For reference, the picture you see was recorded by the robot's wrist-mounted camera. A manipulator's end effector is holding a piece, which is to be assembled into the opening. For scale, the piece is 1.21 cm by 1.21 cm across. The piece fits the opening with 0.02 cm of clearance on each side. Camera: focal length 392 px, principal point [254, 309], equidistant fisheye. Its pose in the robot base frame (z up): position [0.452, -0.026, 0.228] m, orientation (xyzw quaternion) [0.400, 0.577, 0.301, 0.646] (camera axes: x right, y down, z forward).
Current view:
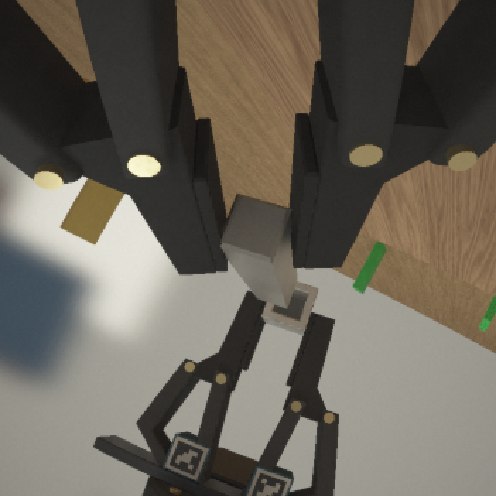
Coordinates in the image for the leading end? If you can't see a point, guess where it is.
[277, 289]
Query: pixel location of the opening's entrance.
[290, 302]
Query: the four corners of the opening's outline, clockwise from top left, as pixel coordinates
[281, 284], [308, 293], [299, 320], [272, 310]
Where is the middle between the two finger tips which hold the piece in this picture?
[259, 242]
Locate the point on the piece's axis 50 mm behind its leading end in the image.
[265, 256]
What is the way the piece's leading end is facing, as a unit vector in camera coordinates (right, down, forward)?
[0.12, 0.12, 0.98]
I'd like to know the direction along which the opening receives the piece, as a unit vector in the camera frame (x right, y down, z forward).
[0.10, 0.16, 0.98]
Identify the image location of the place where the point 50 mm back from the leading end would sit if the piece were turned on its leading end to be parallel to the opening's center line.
[269, 248]
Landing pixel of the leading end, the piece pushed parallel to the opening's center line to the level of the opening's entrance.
[279, 298]
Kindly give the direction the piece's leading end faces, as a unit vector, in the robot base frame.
[1.00, 0.00, 0.06]
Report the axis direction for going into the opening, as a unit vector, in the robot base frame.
[0.99, 0.00, 0.10]
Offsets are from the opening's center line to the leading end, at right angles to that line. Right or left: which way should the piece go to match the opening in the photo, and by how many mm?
Right, 4.7 mm
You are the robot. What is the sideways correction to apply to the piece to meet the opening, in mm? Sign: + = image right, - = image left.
+4.7 mm
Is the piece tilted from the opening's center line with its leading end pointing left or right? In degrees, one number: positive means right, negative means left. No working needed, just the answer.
+1
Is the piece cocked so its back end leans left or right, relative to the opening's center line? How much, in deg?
left, 1°
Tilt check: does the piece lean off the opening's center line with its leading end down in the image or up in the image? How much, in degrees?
up, 2°
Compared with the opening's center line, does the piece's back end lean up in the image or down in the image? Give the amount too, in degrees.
down, 2°
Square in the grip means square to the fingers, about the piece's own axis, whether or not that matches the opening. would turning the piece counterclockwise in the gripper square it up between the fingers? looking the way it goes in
yes
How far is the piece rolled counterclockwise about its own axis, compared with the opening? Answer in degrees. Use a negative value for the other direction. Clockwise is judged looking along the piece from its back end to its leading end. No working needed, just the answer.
0
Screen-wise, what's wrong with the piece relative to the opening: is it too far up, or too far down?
It's too far up on the screen.
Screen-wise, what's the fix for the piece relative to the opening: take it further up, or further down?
Take it further down on the screen.
